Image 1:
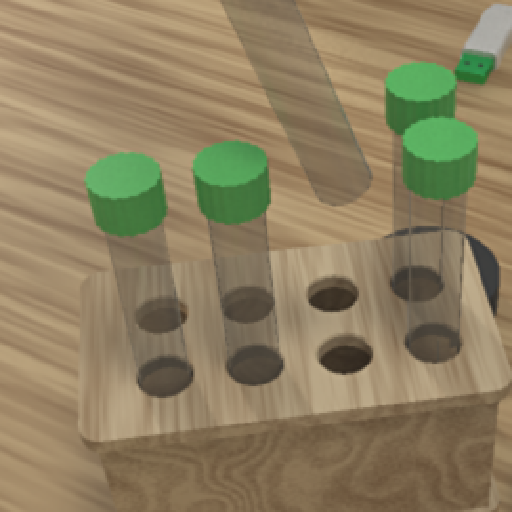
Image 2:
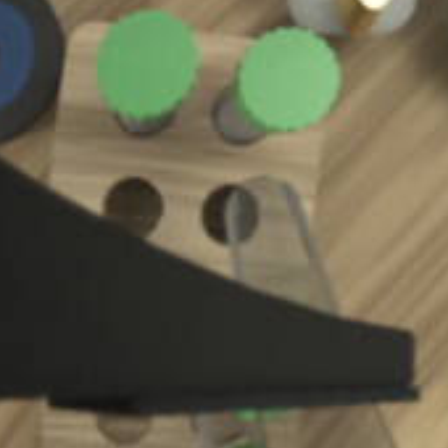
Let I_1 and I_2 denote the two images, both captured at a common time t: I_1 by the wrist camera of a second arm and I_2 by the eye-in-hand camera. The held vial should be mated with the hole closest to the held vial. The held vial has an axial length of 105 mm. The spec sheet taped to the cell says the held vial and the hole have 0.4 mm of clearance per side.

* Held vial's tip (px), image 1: [345, 187]
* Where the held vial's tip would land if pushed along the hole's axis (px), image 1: [352, 352]

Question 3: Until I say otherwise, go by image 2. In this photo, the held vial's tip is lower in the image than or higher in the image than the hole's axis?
Higher
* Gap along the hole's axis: 49 mm
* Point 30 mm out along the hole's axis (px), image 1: [340, 257]
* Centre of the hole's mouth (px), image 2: [231, 215]
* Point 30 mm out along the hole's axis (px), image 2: [248, 219]
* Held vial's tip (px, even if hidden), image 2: [263, 211]
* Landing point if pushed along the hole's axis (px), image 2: [232, 206]
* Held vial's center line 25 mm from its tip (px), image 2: [278, 276]

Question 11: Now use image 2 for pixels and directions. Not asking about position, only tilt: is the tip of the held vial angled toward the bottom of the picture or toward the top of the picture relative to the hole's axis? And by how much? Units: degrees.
18 deg up

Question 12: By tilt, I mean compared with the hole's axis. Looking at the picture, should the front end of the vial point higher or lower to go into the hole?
lower
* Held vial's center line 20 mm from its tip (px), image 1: [310, 112]
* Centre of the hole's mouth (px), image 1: [345, 353]
